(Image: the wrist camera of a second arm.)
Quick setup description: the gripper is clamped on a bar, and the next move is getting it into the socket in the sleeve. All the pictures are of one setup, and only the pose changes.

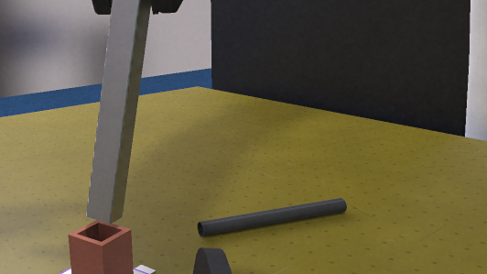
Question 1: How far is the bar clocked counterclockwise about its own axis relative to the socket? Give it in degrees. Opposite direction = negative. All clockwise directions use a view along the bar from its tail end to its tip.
12.8

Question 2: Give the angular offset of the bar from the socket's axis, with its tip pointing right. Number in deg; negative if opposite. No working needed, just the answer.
-10.5

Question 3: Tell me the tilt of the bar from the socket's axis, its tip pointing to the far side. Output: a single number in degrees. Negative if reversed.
-2.7
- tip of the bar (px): [104, 216]
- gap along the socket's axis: 4.2 mm

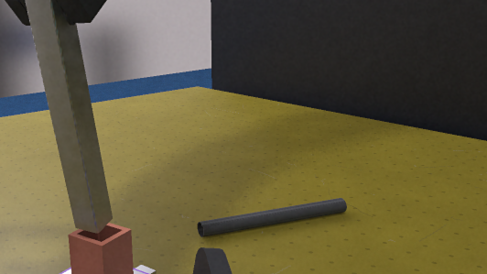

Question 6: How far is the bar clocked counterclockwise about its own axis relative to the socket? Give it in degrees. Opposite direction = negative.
6.3

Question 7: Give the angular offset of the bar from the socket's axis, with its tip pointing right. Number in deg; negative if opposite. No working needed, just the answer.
6.4

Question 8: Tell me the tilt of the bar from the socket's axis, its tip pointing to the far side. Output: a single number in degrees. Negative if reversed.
9.5
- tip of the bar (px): [94, 222]
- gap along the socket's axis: 3.4 mm
